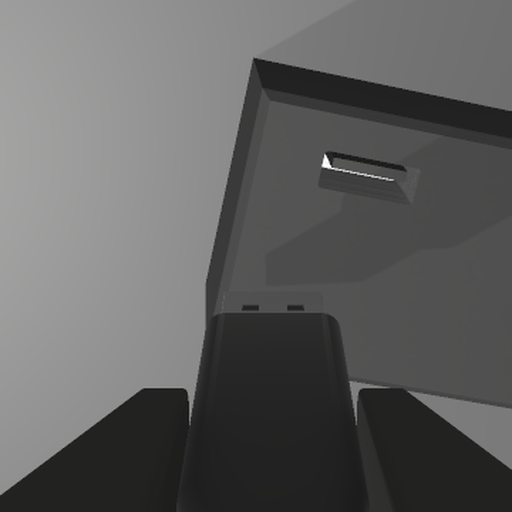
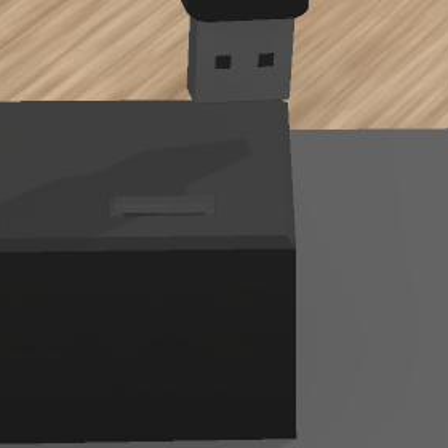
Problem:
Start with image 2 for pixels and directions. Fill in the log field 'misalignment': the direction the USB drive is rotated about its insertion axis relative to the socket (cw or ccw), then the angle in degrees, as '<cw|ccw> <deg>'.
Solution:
ccw 12.2

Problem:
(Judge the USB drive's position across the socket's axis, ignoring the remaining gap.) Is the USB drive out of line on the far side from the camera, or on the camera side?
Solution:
On the far side from the camera, 16.9 mm.

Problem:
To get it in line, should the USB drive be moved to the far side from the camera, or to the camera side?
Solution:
To the camera side, 16.9 mm.

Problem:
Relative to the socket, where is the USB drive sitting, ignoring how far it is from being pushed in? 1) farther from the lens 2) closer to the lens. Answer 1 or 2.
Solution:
1

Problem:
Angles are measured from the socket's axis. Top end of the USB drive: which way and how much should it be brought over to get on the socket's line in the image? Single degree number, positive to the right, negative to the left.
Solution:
-3.5°

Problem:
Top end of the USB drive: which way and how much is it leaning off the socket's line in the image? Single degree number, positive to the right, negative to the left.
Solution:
3.5°

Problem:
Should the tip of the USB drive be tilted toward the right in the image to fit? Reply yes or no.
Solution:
yes

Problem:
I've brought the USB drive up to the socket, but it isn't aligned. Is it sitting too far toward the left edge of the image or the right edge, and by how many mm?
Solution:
The right edge, 9.2 mm

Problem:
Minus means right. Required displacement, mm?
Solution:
9.2 mm

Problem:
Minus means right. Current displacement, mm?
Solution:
-9.2 mm
